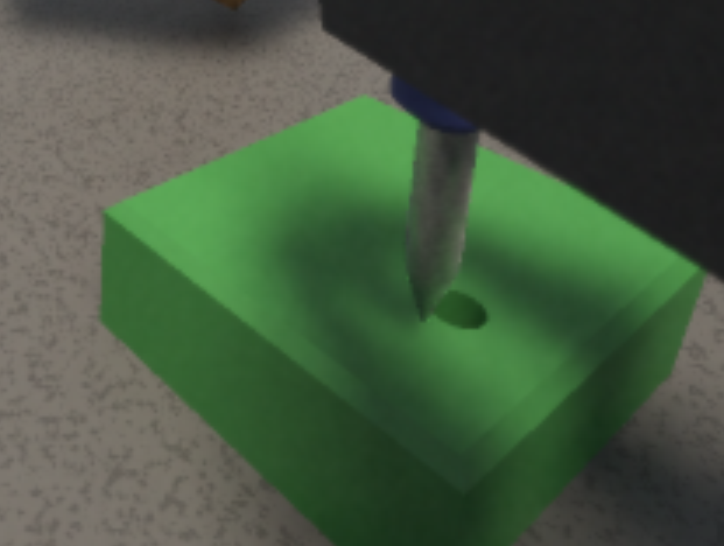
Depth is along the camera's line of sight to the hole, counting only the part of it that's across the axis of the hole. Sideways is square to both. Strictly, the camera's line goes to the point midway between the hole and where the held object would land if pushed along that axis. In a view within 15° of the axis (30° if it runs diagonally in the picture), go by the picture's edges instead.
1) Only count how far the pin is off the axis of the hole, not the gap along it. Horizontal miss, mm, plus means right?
-2.5 mm

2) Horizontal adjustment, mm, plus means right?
2.5 mm

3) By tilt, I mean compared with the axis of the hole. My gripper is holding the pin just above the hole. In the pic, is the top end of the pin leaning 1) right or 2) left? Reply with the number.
2

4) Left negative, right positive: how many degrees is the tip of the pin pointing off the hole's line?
3°

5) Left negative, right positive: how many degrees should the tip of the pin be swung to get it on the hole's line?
-3°

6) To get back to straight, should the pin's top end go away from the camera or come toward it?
Away

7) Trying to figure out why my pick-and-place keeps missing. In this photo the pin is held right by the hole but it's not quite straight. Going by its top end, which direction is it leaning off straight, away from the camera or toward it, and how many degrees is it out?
Toward the camera, 6°

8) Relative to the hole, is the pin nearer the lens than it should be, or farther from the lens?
Nearer

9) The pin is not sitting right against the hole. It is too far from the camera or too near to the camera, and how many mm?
Too near to the camera, by 4.8 mm.

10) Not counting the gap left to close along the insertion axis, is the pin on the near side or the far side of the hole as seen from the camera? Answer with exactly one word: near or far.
near
